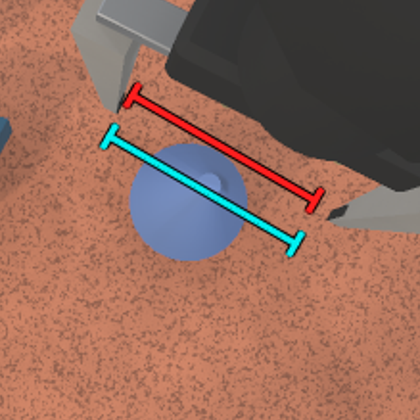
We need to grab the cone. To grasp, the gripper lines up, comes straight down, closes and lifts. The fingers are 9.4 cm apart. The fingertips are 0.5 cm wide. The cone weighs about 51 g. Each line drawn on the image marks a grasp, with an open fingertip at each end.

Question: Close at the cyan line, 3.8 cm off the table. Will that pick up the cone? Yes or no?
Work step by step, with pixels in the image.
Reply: Open fingertips: (109, 136) and (295, 243)
Way in: clear.
The fingers overlap it by 1.7 cm from their tips.
Width at the pads: 2.4 cm
Once gripped, the pads press on it about 25° from head-on.
Weight: about 51 g
Center of mass: (193, 197), 0.1 cm horizontally from the middle of where it's gripped
The pads can hold that.
Answer: Yes
